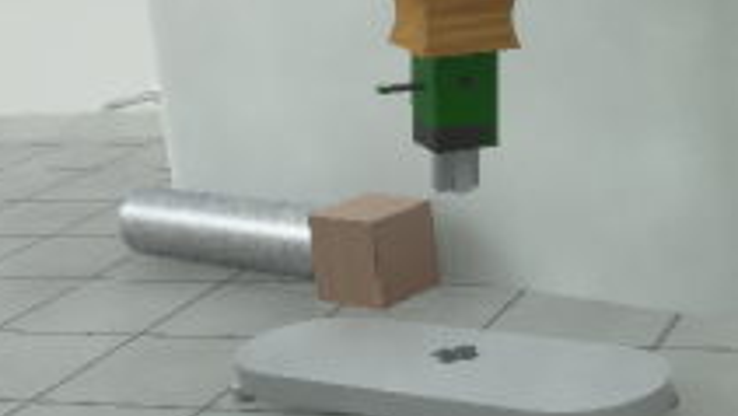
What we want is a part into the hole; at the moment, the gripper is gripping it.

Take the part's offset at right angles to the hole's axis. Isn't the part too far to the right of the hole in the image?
Yes
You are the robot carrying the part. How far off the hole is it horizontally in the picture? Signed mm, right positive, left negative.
+3.1 mm
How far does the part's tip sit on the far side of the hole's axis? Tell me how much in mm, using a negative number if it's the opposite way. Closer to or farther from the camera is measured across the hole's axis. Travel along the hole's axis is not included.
+1.4
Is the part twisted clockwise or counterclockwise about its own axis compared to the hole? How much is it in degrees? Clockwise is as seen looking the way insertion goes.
Hard to tell from this view: probably between 46° clockwise and 8° clockwise. A closer look or another angle would help.
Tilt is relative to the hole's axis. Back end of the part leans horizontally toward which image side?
Right
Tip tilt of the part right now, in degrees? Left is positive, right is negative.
+5°
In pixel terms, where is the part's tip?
[455, 187]
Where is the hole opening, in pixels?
[456, 354]
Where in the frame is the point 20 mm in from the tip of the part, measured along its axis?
[454, 76]
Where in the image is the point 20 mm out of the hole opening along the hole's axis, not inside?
[444, 247]
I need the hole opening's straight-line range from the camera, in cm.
28.6 cm
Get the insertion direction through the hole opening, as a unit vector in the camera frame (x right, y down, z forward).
[0.09, 0.96, 0.28]
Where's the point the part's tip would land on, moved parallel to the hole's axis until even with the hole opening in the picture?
[473, 349]
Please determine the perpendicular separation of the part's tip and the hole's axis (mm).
3.4
